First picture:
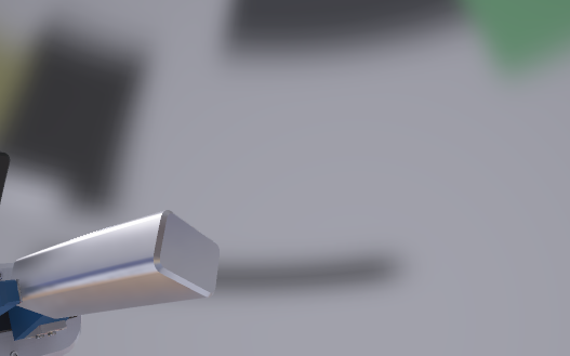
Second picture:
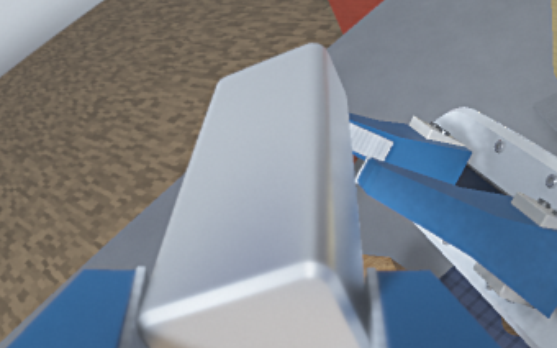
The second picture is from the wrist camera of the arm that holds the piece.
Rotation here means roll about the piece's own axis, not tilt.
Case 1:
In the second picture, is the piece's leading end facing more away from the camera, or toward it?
away

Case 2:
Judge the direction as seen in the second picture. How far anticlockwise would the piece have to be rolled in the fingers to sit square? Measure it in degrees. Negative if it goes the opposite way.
-24

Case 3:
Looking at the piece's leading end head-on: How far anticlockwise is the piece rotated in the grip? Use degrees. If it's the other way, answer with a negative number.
-24
